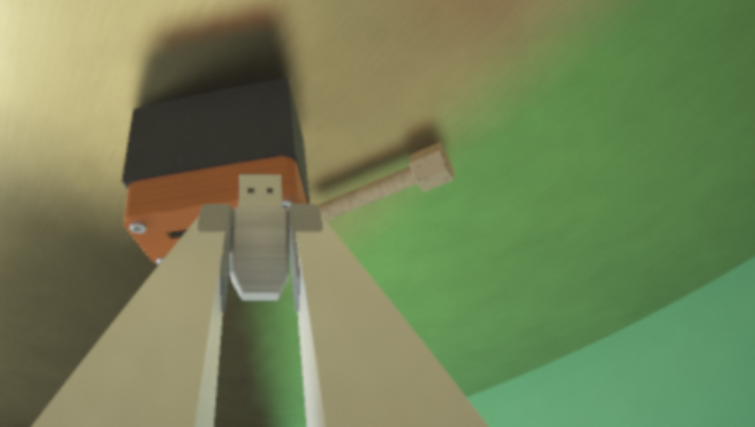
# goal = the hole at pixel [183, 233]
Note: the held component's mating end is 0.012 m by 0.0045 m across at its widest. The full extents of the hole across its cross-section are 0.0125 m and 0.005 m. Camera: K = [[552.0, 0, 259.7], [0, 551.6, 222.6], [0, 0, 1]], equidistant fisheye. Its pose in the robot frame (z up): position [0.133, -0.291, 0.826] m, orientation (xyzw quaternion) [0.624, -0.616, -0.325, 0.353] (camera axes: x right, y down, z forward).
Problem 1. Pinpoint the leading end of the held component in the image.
[260, 178]
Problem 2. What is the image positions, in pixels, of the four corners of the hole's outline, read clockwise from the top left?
[165, 232], [198, 227], [202, 234], [170, 239]
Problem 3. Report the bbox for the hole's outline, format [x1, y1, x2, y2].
[165, 227, 202, 239]
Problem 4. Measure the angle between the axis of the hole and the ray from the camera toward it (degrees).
58
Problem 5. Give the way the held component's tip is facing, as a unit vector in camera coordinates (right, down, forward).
[0.00, -0.88, 0.48]
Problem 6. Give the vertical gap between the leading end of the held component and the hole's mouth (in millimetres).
7.5
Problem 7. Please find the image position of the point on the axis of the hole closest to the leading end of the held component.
[183, 251]
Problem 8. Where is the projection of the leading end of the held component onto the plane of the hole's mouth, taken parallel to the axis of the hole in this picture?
[259, 158]
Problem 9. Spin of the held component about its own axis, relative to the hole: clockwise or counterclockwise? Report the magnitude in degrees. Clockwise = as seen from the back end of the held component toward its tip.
13° clockwise
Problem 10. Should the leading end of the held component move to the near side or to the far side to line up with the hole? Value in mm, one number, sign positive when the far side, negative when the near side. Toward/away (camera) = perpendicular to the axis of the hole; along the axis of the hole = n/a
43.5
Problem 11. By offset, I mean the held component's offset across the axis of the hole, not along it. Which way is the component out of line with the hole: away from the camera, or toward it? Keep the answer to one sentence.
It is out of line toward the camera.
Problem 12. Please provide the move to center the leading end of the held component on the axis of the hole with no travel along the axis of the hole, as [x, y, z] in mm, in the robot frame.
[-42.4, 26.3, 0.0]
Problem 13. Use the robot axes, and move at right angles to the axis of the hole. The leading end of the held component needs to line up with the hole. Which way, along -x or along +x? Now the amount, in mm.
42.4 mm -x
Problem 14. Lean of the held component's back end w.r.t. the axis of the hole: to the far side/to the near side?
Far side
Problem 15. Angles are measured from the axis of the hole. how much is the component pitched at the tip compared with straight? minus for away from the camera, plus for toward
+4°
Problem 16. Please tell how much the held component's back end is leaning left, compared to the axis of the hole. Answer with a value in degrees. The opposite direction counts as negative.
2
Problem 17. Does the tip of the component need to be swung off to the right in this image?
No.
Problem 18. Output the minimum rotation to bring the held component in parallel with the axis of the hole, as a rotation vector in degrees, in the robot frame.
[2, 4, 0]
